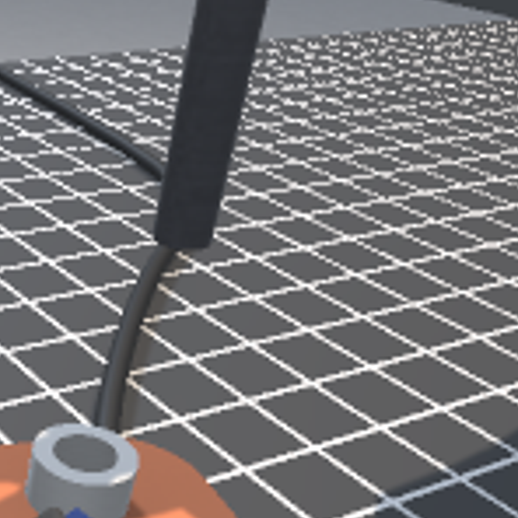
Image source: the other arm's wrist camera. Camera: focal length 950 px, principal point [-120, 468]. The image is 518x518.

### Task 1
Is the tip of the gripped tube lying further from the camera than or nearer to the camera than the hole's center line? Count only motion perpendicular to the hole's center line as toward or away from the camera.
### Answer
Further
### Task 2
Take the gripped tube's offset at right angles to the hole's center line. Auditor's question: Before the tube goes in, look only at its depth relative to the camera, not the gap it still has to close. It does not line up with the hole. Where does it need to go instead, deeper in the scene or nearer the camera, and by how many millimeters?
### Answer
Nearer the camera, 9.7 mm
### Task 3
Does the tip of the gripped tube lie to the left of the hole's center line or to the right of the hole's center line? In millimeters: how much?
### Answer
5.5 mm right
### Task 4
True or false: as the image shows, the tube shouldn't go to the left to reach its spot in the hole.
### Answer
False
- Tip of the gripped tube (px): [181, 238]
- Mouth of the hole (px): [85, 453]
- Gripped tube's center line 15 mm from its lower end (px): [208, 110]
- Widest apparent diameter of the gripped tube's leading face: 61 px
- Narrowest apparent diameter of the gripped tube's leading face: 23 px
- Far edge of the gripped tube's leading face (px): [183, 226]
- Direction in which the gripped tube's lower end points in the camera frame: [-0.01, 0.79, 0.61]
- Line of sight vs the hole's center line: 56°
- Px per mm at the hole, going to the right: 7.8
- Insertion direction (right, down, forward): [-0.04, 0.80, 0.60]
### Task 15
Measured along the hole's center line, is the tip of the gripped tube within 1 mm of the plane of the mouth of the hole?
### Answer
No
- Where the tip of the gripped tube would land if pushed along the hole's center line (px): [136, 423]
